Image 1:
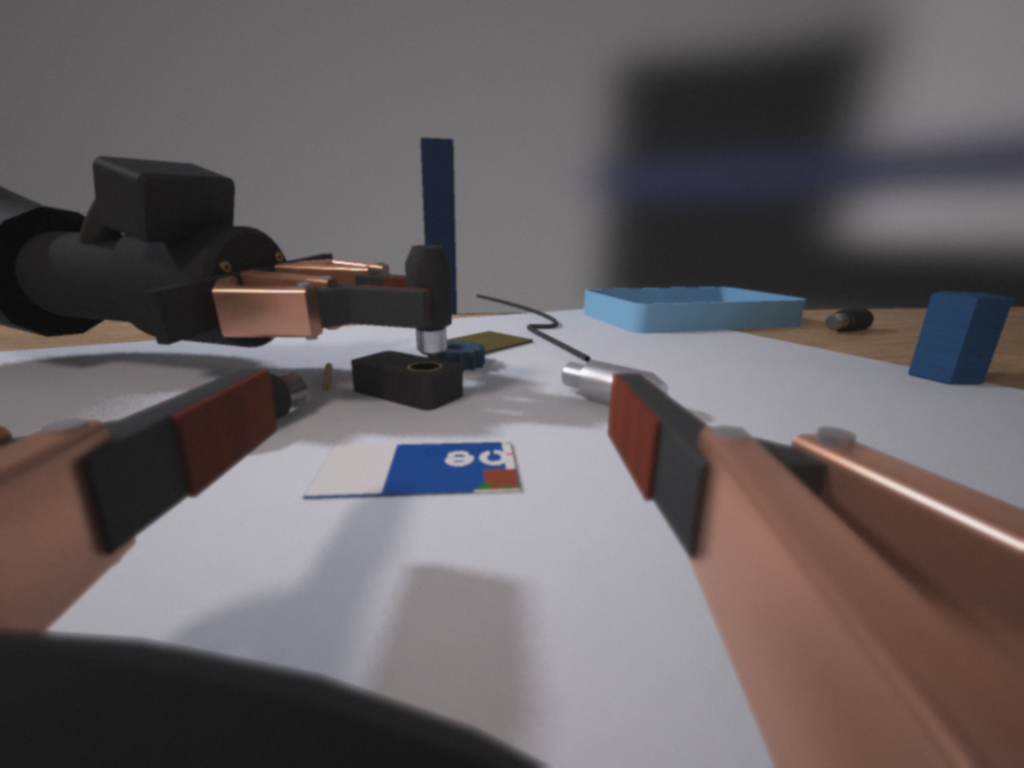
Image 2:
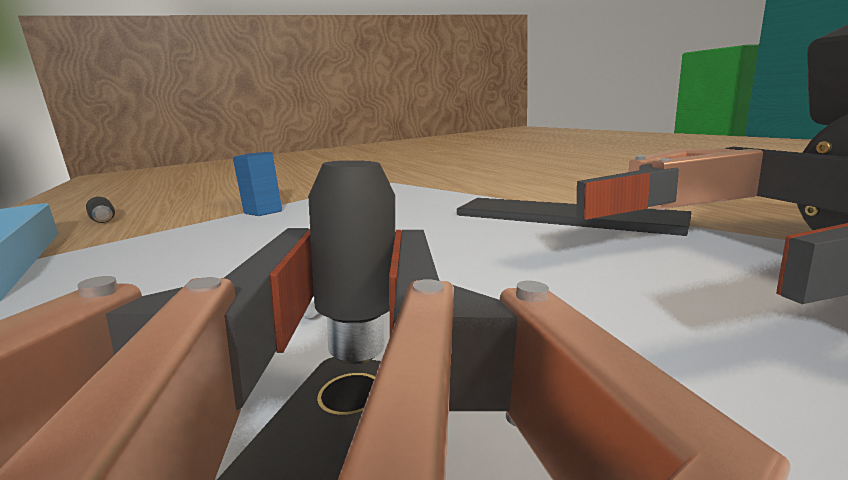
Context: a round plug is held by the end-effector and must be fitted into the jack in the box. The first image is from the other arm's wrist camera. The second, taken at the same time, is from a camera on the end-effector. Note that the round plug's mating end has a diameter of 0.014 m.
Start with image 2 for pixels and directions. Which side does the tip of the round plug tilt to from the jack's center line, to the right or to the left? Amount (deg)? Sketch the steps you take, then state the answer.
Tip at x=356, y=353
30 mm back along its center line: x=353, y=238
If it were straight, that would be at x=341, y=240
The difference has a component of 12.0 px to the right
At about 4.38 px/mm, that's 12.0 / 4.38 = 2.7 mm
Its rear end leans asin(2.7 / 30) = 5° that way, so its tip points to the left
Answer: Left, 5°

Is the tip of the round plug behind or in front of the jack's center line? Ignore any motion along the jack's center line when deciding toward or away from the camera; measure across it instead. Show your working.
Image 2: tip at x=356, y=353, jack at x=350, y=392
Image 1: tip at x=432, y=352, jack at x=424, y=366
Let g be the gap along the axis, d the offset away from image 2's camera, and s the offset to the right in image 2
s ≈ 2.8 mm
In image 2 it looks 8.9 mm out along the axis: 0.81 g + 0.58 d - 0.01 s = 8.9
In image 1 it looks 3.6 mm across the axis (right is positive): 0.98 d - 0.21 s = 3.6
Solving: g = 8.0 mm, d = 4.3 mm
Answer: Behind

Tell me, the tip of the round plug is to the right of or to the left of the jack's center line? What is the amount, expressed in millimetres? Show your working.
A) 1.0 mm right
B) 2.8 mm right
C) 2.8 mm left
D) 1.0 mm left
Tip at x=356, y=353, jack at x=350, y=392
Gap along the axis ≈ 7.8 mm
Pushed straight in, it lands at x=360, y=380
Its miss has a component of 11.3 px to the right
Scale that way ≈ 4.05 px/mm
Offset = 11.3 / 4.05 = 2.8 mm
Answer: B

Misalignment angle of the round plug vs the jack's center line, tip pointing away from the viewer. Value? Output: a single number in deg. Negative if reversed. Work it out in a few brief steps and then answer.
Tip at x=356, y=353
30 mm back along its center line: x=353, y=238
If it were straight, that would be at x=341, y=240
The difference has a component of 0.3 px away from the viewer
At about 1.27 px/mm, that's 0.3 / 1.27 = 0.2 mm
Its rear end leans asin(0.2 / 30) = 0° that way
Answer: 0
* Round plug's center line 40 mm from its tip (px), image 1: x=427, y=264
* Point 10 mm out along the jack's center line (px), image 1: x=423, y=346
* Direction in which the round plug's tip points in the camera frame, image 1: [-0.02, 0.92, 0.40]
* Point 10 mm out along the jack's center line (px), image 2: x=345, y=357
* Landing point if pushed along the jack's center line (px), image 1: x=432, y=368

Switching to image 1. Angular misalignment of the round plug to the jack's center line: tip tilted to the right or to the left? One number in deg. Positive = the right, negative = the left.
1

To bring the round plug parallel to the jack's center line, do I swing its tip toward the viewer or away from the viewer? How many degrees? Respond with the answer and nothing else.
Toward, 5°

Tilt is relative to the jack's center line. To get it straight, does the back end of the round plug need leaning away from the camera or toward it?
Away from the camera
